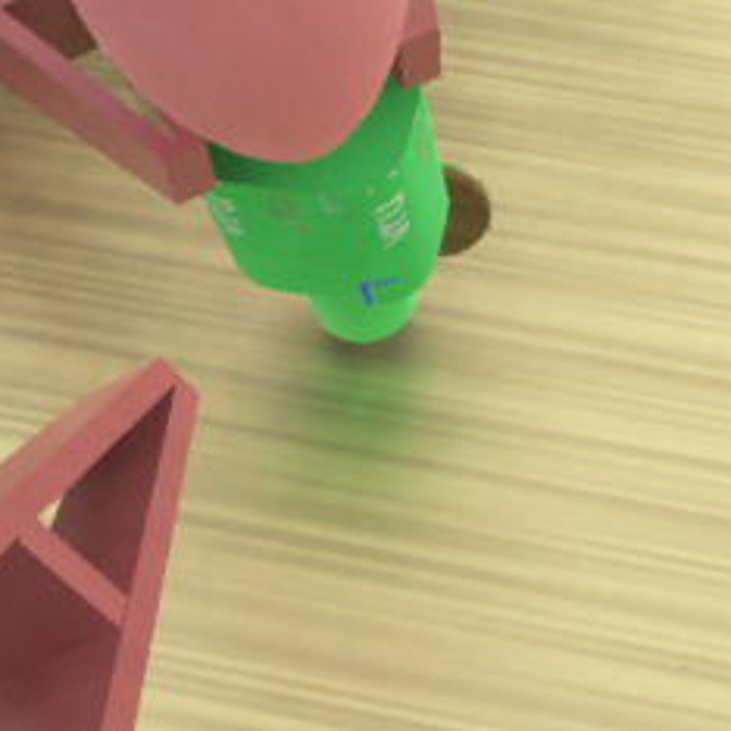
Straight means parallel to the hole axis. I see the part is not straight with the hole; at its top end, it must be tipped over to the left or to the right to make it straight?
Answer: It must be tipped to the right.
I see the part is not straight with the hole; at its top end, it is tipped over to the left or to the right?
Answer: It is tipped to the left.
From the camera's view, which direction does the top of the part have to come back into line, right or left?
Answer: Right
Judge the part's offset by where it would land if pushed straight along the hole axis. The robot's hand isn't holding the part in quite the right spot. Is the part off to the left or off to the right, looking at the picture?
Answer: It's off to the left.
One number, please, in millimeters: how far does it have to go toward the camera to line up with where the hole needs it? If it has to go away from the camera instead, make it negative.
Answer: -11.5 mm
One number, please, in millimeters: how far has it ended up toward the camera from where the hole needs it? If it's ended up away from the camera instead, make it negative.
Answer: +11.5 mm
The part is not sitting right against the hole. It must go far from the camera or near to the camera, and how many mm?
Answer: Far from the camera, by 11.5 mm.
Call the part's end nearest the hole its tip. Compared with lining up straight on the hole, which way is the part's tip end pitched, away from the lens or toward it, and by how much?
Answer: Away from the lens, 2.6°
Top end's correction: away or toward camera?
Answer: away
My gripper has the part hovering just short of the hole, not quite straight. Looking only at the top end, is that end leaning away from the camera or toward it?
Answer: Toward the camera.
